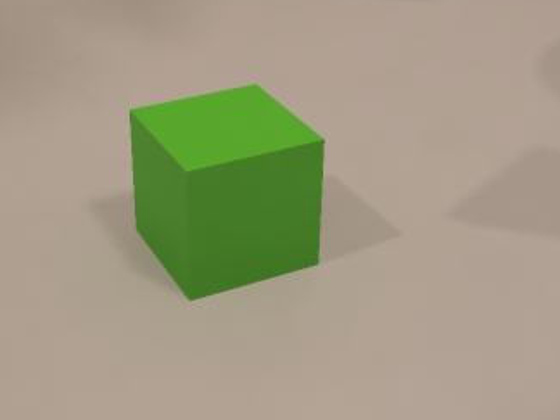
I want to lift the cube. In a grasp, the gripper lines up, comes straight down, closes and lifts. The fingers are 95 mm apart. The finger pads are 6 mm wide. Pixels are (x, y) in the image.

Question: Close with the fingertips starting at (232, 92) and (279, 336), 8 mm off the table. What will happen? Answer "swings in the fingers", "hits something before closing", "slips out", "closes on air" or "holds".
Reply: holds
